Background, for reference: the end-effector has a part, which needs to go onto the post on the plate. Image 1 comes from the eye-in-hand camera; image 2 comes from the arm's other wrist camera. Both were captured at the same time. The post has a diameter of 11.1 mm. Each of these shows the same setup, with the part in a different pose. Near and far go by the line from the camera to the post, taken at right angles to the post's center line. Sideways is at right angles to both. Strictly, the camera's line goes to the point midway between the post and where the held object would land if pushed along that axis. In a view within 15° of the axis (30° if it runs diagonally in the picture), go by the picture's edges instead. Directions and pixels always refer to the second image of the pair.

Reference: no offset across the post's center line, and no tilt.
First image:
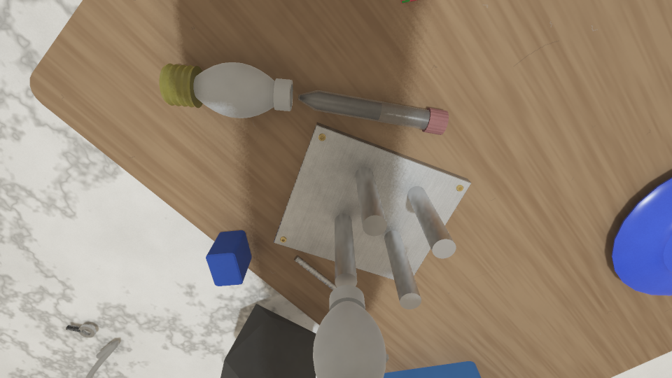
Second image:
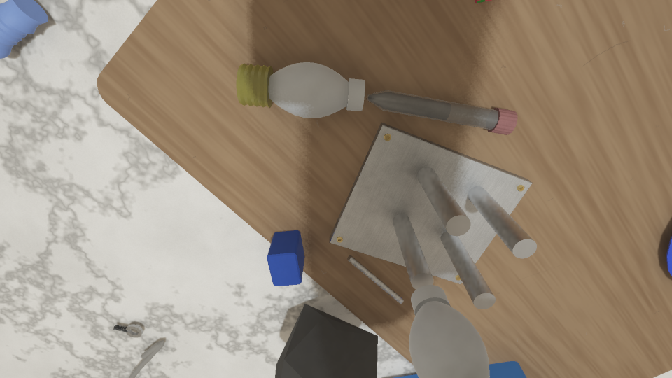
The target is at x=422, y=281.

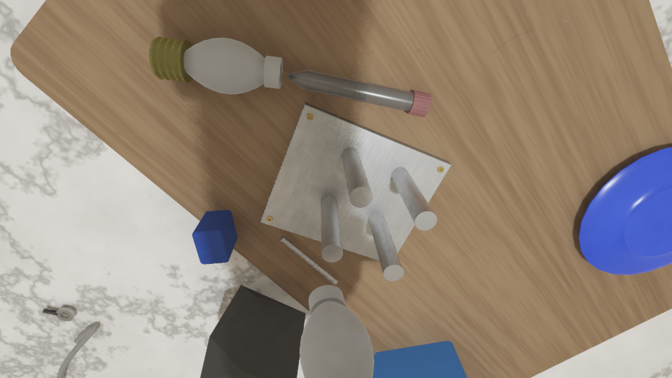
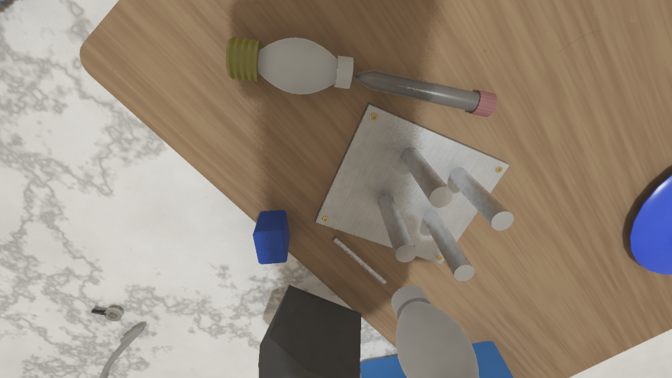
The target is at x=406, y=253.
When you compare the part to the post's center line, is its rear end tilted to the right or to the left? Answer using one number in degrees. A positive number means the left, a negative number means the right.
-6

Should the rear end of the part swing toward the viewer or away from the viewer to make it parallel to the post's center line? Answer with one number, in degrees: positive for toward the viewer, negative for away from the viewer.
3

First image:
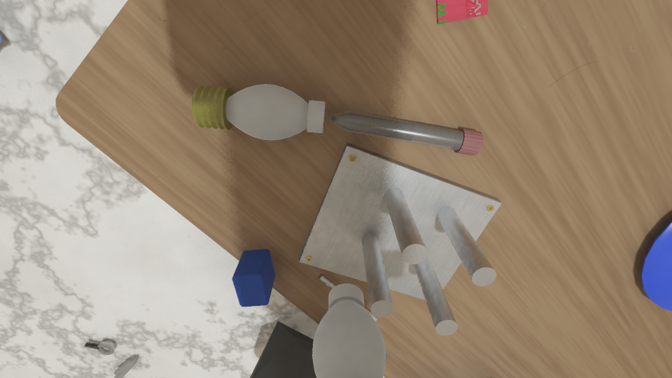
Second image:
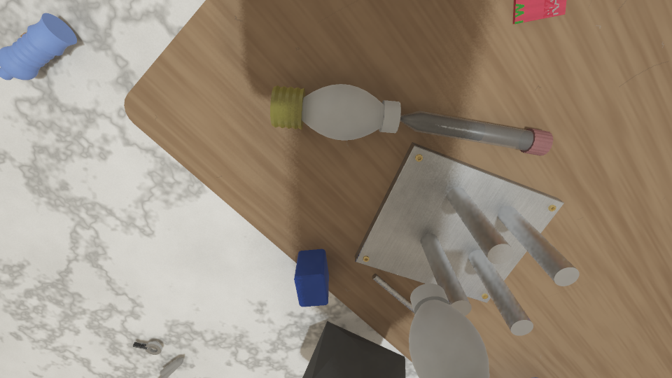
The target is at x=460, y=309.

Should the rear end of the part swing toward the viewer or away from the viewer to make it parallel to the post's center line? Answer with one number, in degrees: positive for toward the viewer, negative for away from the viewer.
1

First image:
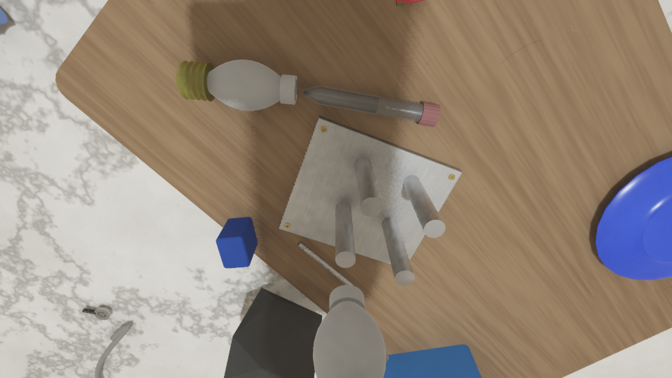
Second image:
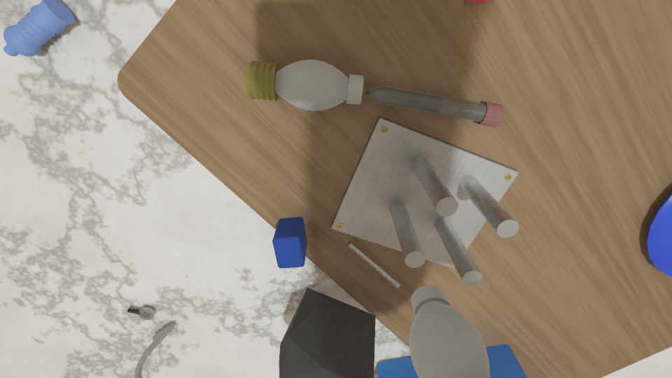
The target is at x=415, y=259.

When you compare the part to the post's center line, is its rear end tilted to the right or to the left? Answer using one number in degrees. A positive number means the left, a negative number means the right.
0

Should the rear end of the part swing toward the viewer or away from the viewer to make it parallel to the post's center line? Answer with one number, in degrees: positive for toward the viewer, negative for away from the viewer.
0

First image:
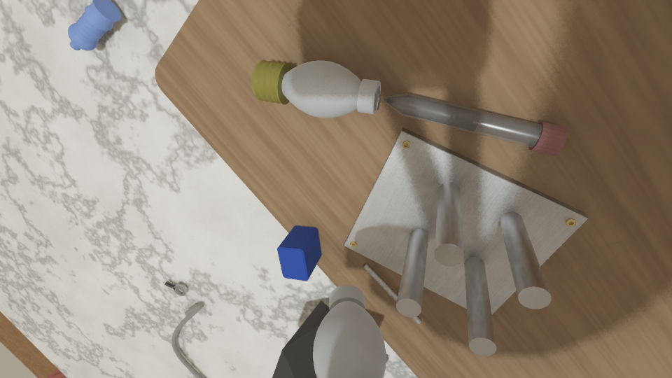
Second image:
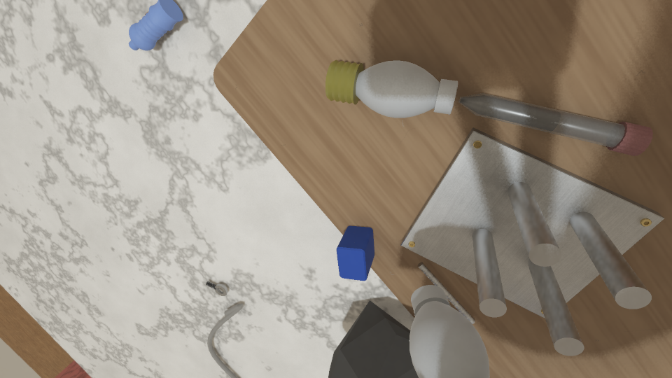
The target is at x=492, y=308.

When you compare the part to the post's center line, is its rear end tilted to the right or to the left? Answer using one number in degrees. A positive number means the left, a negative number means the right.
-18

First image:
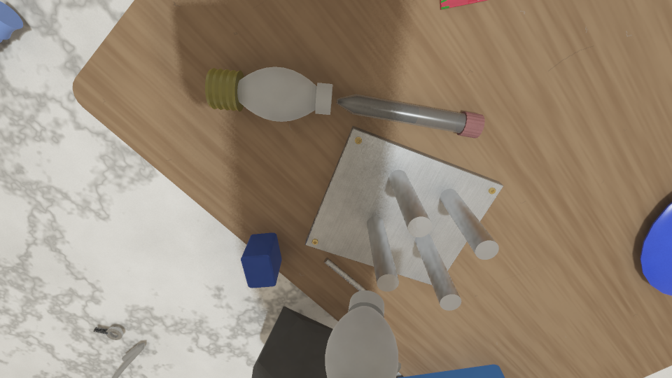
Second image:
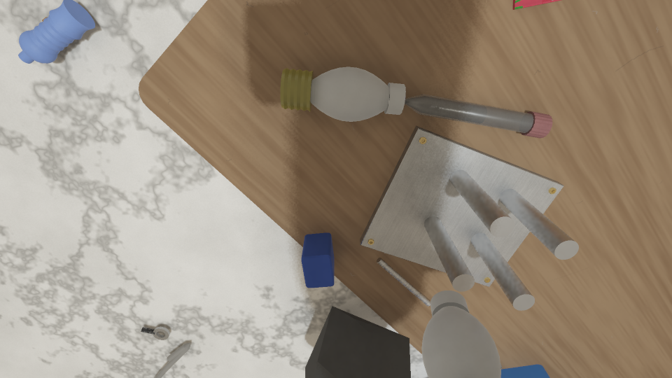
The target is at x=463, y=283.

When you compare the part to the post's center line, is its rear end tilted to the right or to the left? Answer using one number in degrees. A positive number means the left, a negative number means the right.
7

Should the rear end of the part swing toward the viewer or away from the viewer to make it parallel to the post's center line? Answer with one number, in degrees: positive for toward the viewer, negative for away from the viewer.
-6
